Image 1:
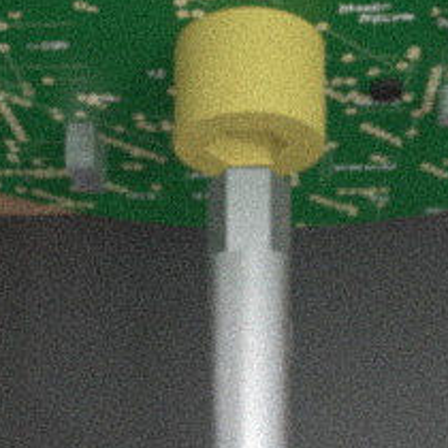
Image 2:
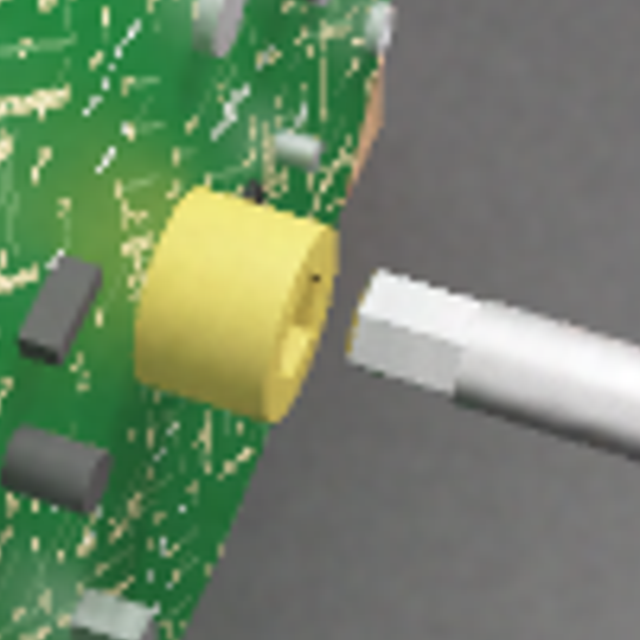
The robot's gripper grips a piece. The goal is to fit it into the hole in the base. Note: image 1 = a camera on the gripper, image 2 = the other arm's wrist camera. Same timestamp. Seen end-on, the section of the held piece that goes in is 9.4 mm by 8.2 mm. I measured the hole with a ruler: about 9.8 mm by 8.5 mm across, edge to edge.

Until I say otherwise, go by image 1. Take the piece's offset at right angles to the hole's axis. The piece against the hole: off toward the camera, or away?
toward the camera
